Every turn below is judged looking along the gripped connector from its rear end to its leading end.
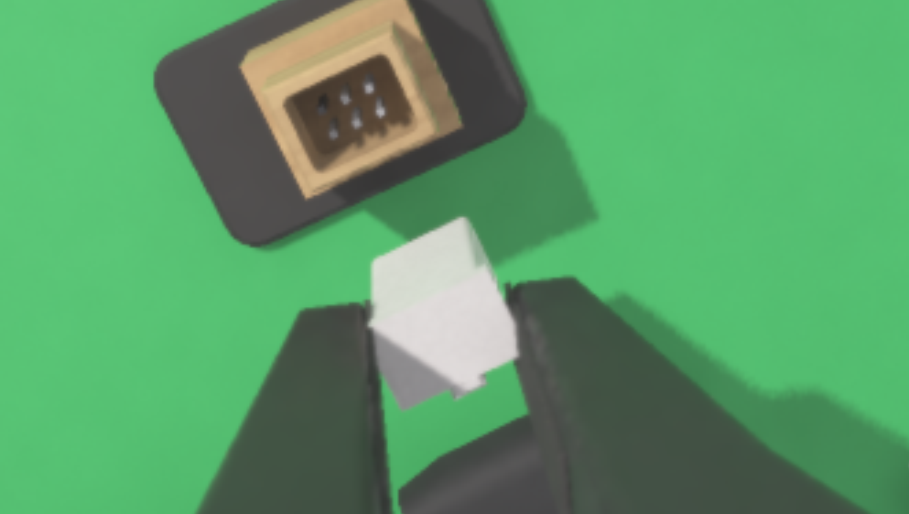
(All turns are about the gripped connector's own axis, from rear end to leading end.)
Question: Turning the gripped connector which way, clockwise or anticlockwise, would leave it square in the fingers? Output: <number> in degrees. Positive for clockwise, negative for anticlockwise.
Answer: 20

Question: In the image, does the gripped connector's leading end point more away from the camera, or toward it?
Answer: Away

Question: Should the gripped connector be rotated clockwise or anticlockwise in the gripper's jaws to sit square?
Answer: Clockwise
